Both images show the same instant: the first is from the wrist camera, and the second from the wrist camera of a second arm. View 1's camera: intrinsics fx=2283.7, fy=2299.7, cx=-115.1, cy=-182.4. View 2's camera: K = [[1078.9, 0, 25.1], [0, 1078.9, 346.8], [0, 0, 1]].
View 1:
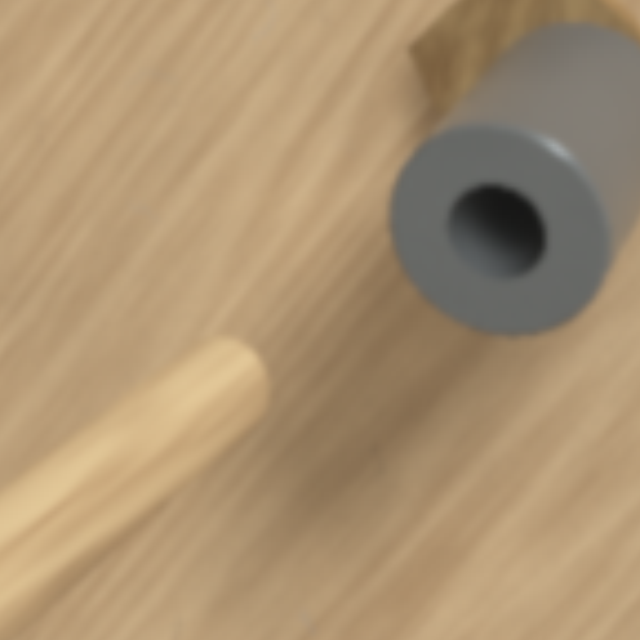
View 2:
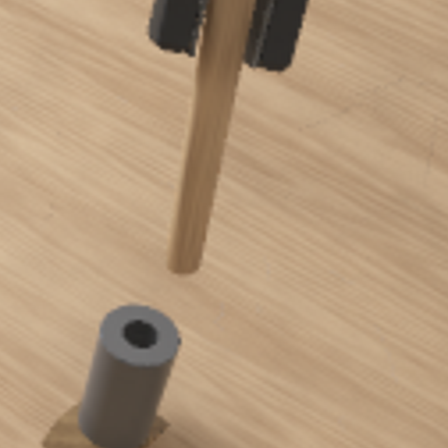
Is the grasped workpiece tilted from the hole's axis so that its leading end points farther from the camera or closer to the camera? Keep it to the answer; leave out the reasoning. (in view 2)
Farther
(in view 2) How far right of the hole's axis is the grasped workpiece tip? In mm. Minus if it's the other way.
4
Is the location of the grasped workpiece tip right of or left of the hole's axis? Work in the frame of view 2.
Right
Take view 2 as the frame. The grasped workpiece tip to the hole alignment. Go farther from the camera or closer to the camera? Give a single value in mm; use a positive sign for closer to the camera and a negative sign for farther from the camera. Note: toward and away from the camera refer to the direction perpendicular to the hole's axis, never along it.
-11
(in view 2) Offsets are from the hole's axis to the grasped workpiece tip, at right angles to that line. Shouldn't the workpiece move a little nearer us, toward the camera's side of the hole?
No
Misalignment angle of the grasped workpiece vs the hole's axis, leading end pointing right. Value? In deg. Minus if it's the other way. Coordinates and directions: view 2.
5
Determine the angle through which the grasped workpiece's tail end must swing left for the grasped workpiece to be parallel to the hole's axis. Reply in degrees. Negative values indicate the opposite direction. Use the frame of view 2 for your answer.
-5
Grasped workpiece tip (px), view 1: (223, 385)
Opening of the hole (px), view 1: (496, 231)
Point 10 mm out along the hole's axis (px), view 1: (467, 272)
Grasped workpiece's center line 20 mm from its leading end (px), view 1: (115, 473)
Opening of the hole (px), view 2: (140, 334)
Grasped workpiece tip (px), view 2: (182, 261)
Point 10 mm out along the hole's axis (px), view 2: (149, 305)
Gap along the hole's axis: 36 mm
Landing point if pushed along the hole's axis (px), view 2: (146, 374)
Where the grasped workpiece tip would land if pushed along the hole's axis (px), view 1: (364, 224)
